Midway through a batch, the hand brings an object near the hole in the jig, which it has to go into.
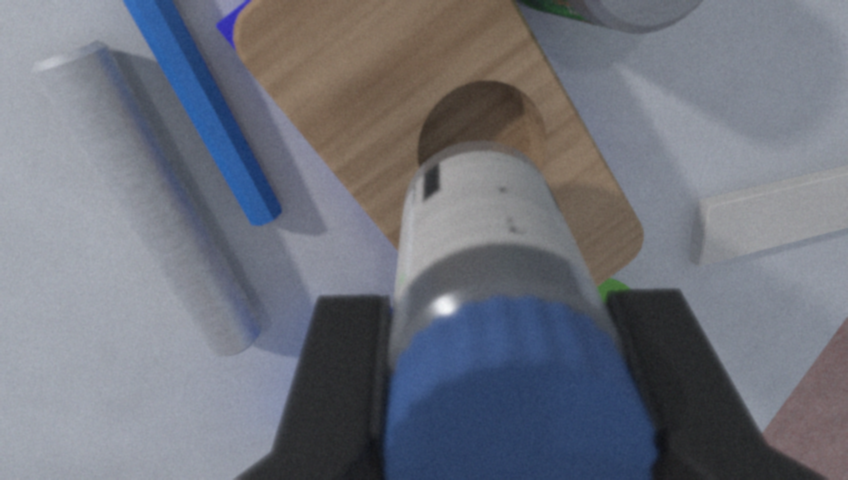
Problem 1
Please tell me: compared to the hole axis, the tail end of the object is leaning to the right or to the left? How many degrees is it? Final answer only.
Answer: Left, 12 deg
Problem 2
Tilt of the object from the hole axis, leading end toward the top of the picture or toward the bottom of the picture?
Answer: Up
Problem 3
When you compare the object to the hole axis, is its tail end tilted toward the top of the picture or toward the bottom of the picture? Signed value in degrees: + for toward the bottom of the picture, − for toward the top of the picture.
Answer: 6
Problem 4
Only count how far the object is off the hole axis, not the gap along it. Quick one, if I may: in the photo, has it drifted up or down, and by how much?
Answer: Down, 8.4 mm
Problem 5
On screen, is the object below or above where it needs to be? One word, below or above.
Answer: below
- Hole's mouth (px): (483, 149)
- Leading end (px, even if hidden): (476, 207)
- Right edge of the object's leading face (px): (539, 209)
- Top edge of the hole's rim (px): (486, 80)
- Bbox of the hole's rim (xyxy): [417, 80, 546, 213]
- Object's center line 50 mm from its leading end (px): (500, 352)
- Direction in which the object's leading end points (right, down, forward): [0.01, -0.47, 0.88]
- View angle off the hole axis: 22 deg
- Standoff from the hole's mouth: 19.4 mm
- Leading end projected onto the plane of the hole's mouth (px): (454, 183)
